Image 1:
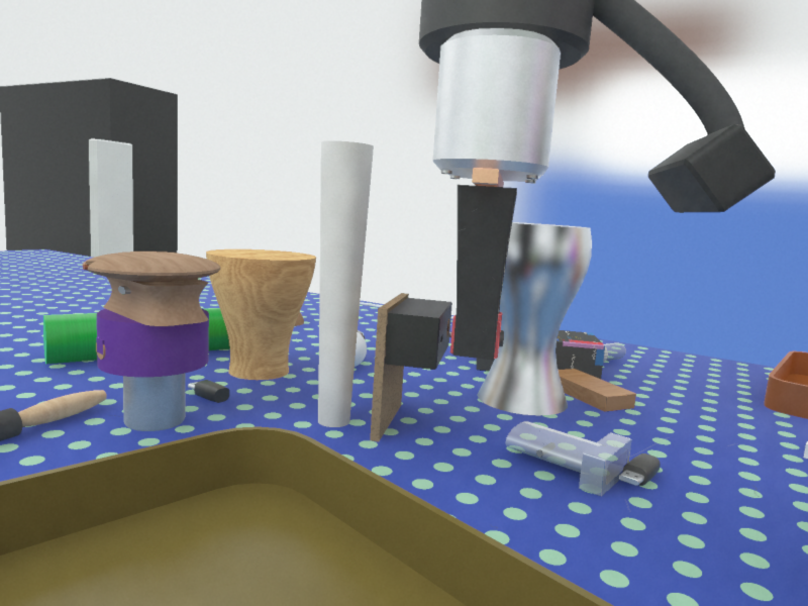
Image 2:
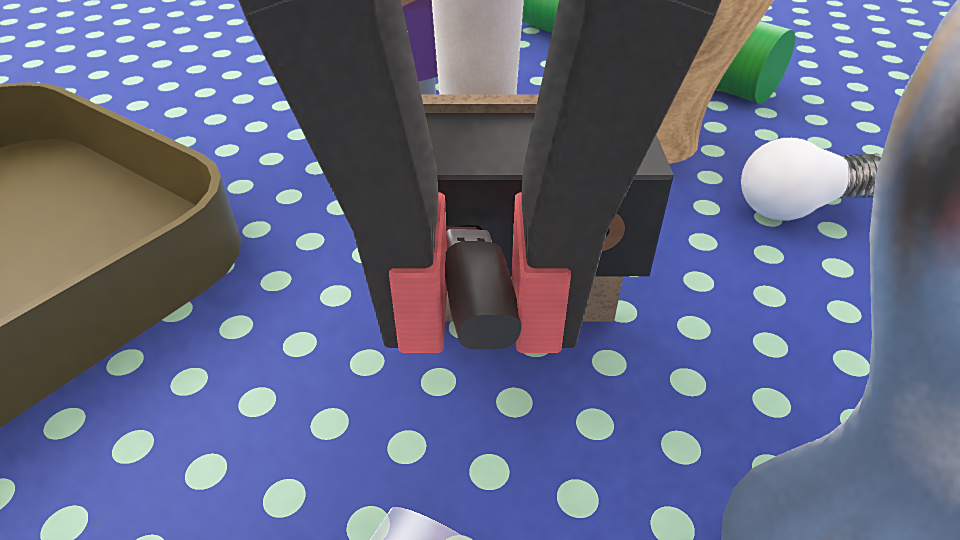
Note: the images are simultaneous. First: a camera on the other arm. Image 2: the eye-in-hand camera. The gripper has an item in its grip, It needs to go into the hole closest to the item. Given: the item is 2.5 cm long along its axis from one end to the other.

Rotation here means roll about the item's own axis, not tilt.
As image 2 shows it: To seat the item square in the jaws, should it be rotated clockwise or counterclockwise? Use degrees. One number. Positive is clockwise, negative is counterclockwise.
-9
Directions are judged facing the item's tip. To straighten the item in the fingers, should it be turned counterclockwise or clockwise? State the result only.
clockwise
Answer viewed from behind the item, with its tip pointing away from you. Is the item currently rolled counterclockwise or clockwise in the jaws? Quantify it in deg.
9° clockwise
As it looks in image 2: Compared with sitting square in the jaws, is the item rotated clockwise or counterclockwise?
clockwise
